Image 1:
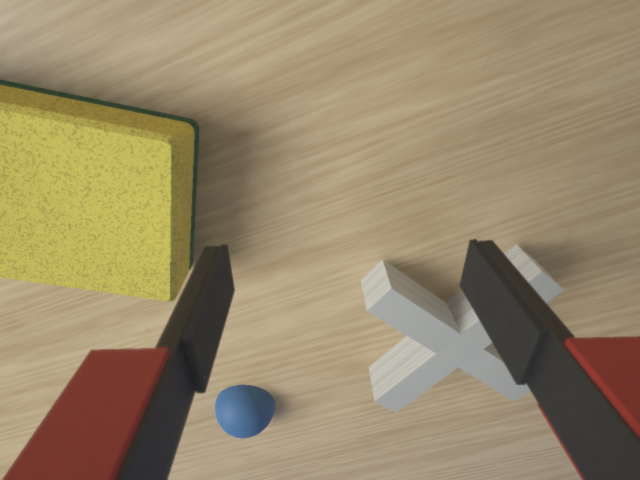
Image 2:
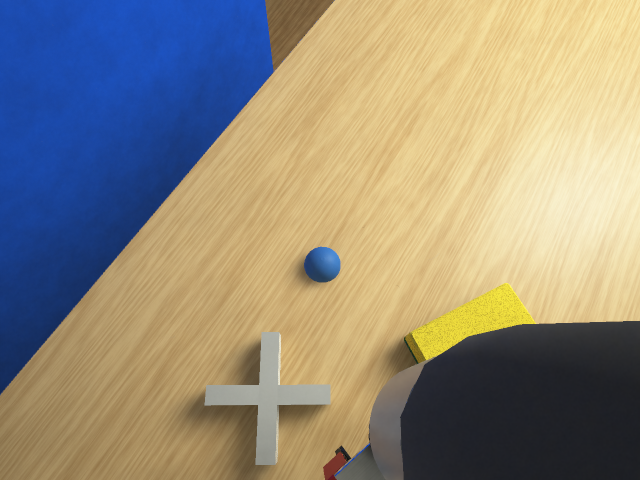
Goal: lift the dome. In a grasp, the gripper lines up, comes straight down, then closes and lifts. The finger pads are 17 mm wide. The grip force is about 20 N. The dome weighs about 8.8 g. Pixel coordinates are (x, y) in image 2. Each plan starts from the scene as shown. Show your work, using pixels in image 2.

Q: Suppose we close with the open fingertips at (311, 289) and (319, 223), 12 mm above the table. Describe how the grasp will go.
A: Way in: clear.
The fingers overlap it by 7 mm from their tips.
They meet a corner or a slope.
That's too steep for friction to hold.
Answer: It slips out of the fingers as they lift.

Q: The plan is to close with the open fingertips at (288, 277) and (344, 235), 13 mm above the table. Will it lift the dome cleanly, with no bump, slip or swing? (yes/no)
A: Way in: clear.
The fingers overlap it by 6 mm from their tips.
They meet a corner or a slope.
That's too steep for friction to hold.
Answer: no
